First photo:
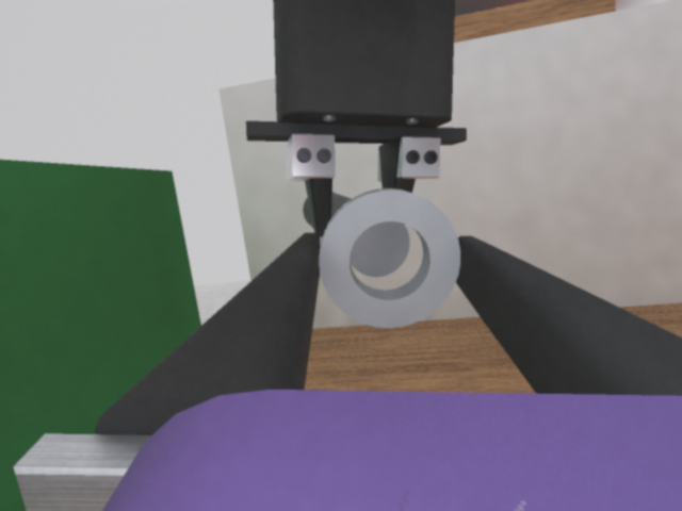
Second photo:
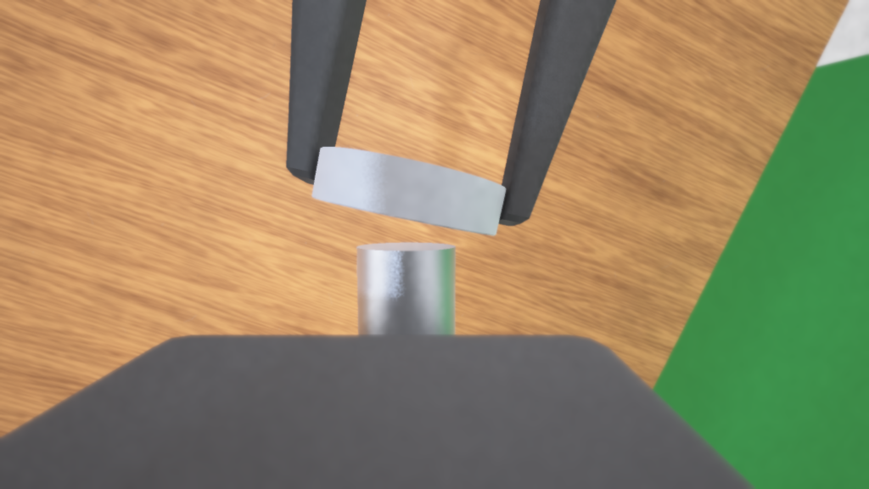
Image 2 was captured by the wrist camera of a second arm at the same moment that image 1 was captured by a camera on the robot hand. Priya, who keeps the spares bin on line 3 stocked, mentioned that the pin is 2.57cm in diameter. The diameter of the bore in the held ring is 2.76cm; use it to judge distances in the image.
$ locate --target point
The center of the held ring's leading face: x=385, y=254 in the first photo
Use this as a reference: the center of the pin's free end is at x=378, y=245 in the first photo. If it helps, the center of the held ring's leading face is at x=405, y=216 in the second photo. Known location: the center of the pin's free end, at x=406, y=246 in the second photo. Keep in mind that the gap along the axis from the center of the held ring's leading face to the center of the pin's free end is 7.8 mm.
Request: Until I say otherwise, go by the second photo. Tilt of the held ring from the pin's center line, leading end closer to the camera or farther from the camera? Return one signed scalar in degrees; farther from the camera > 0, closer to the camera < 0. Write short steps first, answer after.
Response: If it were straight, the held ring would be seen about 90° from end-on
It's seen about 88° from end-on
Its tail end leans 90 - 88 = 2° closer to the camera, so its leading end points farther from the camera
Final answer: +2
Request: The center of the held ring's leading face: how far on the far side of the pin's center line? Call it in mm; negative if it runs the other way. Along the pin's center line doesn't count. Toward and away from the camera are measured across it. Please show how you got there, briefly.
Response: The second photo: leading end at x=405, y=216, pin at x=406, y=246
The first photo: leading end at x=385, y=254, pin at x=378, y=245
Let g be the gap along the axis, d the offset away from the second photo's camera, and s the offset to the right in the second photo
s ≈ -0.2 mm
In the second photo it looks 7.9 mm out along the axis: 1.0 g + 0.09 d = 7.9
In the first photo it looks 1.4 mm across the axis (down is positive): 0.8 d + 0.6 s = 1.4
Solving: g = 7.7 mm, d = 1.9 mm
Final answer: +1.9
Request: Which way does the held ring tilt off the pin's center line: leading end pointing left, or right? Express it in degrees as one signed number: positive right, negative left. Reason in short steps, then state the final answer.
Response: Leading end at x=405, y=216
10 mm back along its center line: x=413, y=178
If it were straight, that would be at x=405, y=178
The difference has a component of 7.8 px right
At about 3.82 px/mm, that's 7.8 / 3.82 = 2.0 mm
Its tail end leans asin(2.0 / 10) = 12° that way, so its leading end points left
Final answer: -12
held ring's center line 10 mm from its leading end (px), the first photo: x=389, y=260
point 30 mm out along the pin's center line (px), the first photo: x=407, y=263
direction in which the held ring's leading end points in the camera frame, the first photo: [-0.01, -0.21, 0.98]
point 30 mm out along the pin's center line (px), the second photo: x=406, y=129
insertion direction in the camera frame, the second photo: [0.00, 1.00, 0.08]
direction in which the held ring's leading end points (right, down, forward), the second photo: [-0.21, 0.98, 0.08]
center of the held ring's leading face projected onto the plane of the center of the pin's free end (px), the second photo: x=405, y=245
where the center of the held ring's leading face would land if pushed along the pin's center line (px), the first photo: x=379, y=250
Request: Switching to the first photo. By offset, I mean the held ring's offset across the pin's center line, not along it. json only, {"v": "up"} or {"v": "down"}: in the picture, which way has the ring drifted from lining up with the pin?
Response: {"v": "down"}
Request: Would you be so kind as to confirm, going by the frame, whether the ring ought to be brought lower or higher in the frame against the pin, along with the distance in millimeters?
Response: Higher, 1.9 mm
